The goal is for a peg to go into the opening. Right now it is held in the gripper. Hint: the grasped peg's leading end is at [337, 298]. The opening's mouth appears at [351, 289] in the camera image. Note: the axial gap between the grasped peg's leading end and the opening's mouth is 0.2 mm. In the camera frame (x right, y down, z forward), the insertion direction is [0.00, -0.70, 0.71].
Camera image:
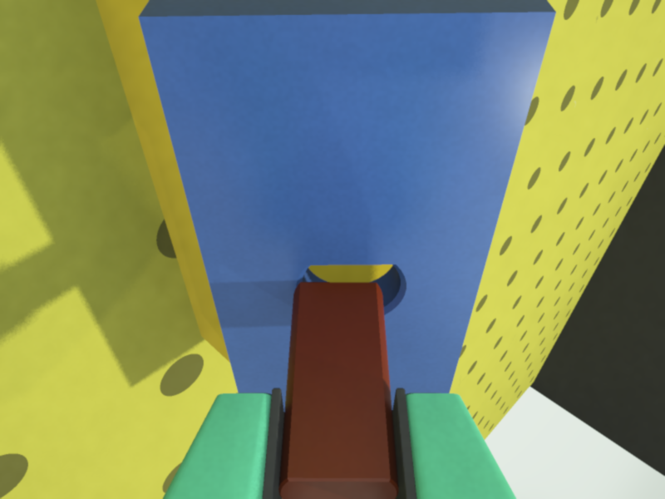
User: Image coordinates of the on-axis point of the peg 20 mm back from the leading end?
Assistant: [338, 410]
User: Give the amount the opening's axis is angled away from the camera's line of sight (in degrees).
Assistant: 49
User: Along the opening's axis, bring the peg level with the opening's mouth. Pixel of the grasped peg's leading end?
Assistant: [337, 297]
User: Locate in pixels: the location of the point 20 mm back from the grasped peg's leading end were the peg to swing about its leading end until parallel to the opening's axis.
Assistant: [339, 411]
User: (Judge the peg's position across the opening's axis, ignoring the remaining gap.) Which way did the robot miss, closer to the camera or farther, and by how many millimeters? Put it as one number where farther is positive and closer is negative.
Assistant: +2 mm
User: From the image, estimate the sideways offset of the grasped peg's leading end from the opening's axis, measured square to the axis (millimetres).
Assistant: 3
